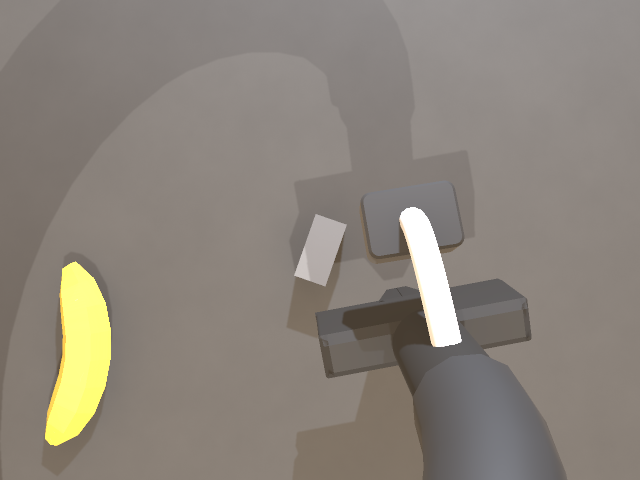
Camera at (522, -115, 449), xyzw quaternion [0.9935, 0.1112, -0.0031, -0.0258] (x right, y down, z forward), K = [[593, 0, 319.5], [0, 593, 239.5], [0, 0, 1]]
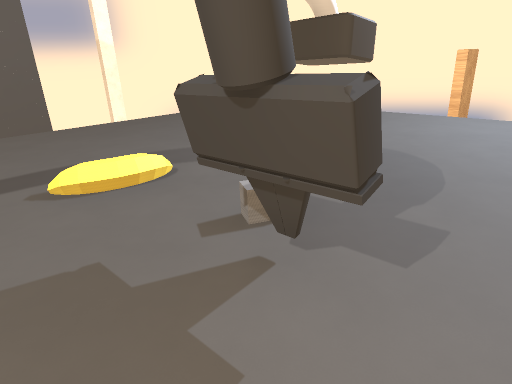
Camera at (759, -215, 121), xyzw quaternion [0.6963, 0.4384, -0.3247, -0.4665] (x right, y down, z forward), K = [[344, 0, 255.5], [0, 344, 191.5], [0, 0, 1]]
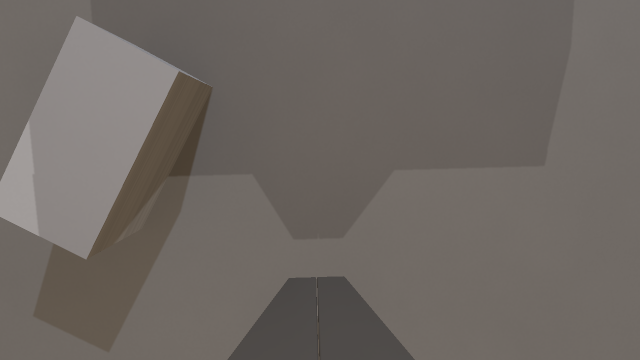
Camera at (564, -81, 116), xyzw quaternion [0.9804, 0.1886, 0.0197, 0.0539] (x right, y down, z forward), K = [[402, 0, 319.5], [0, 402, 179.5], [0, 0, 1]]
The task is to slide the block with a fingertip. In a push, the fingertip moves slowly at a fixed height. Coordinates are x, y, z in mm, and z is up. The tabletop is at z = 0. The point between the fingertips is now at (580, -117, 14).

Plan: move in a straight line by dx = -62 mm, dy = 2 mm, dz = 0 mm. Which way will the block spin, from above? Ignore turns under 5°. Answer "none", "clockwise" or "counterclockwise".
clockwise
